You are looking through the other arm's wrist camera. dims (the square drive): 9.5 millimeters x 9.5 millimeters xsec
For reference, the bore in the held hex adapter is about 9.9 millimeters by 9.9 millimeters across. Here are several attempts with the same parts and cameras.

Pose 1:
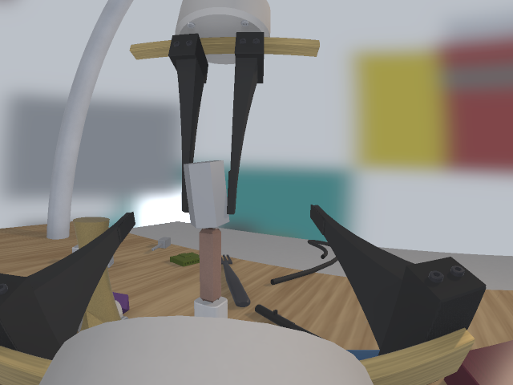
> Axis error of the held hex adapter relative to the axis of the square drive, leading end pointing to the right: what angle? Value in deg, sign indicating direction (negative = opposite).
7

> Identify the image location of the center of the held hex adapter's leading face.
(209, 223)

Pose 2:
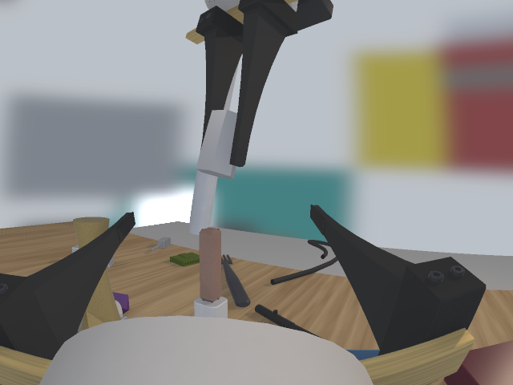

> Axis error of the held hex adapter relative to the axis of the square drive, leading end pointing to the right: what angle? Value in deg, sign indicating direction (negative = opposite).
-12

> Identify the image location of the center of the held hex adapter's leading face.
(214, 174)

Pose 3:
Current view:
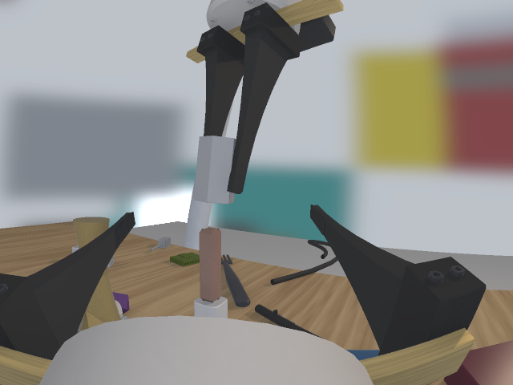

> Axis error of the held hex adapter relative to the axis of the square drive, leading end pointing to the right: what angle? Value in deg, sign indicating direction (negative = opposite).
-3

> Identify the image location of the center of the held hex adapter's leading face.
(214, 201)

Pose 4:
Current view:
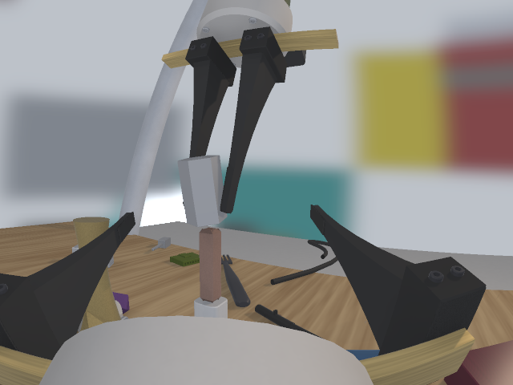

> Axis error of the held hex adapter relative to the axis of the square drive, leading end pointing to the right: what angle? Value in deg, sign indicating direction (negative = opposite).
9

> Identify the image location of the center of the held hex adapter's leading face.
(207, 220)

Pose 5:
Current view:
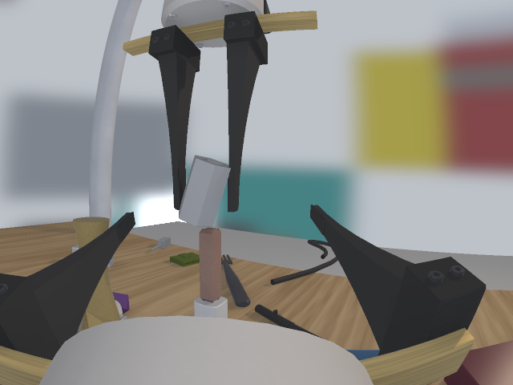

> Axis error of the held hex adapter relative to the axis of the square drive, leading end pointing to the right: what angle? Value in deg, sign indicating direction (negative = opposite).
-15

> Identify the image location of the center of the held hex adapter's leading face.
(195, 219)

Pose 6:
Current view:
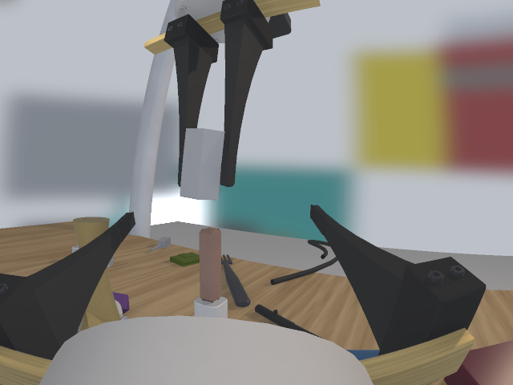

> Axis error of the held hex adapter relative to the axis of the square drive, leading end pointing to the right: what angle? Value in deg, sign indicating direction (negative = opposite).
-4

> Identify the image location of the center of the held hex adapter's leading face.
(199, 196)

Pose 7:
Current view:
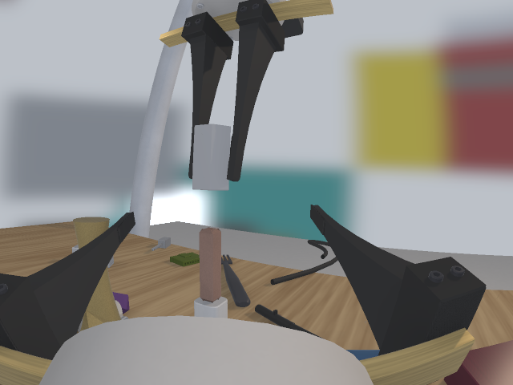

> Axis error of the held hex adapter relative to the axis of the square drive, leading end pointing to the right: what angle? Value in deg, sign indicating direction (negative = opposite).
0

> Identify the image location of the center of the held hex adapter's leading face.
(211, 189)

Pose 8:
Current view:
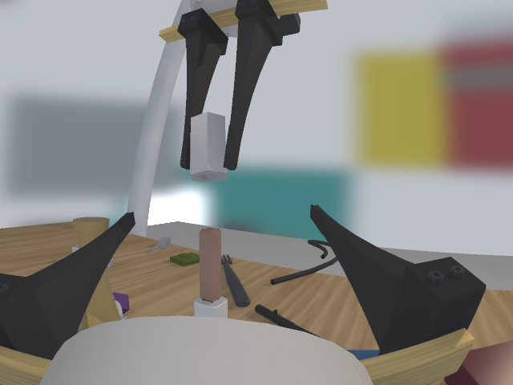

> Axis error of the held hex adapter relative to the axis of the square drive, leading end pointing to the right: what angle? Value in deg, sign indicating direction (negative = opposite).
3

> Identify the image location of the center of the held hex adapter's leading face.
(209, 177)
